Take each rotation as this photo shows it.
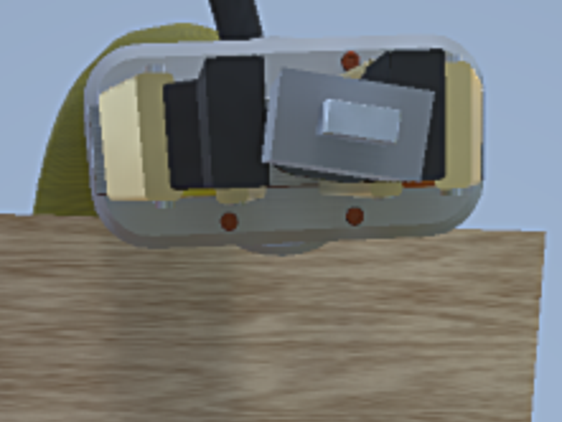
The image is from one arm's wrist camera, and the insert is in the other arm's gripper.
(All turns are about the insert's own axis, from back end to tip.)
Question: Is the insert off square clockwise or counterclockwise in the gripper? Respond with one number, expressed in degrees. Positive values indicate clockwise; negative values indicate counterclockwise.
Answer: 10
